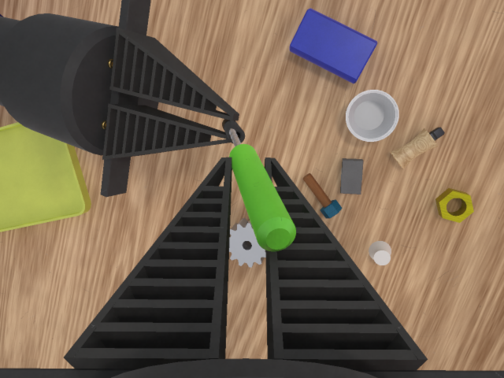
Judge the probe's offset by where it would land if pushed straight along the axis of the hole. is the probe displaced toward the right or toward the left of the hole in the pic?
toward the left

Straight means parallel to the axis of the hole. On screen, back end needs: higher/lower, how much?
Higher, 9°

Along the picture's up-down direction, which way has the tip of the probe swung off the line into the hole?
Upward

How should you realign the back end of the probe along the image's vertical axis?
Tilt it up

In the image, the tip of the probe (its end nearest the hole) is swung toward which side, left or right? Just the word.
left

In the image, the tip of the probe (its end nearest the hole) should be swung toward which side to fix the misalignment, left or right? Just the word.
right

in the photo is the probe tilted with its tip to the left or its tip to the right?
left

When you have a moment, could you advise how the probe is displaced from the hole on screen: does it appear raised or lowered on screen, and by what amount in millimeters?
Raised, 3.4 mm
